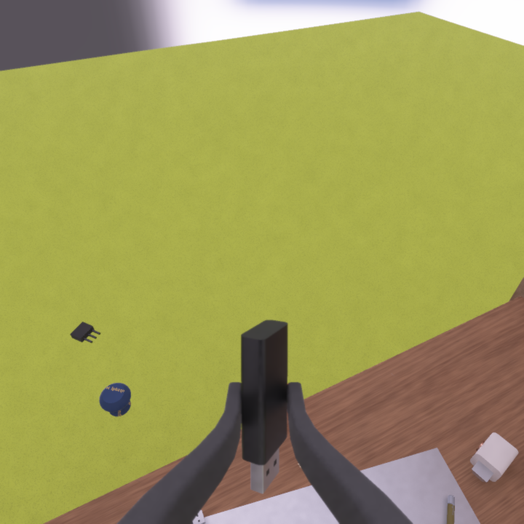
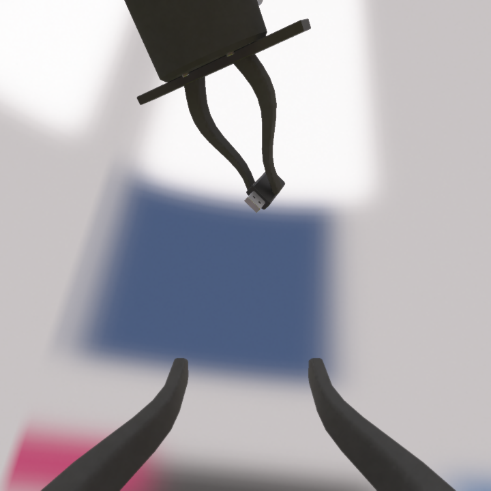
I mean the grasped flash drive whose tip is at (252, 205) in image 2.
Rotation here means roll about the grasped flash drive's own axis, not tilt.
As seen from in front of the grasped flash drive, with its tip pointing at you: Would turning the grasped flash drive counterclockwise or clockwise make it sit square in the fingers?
clockwise
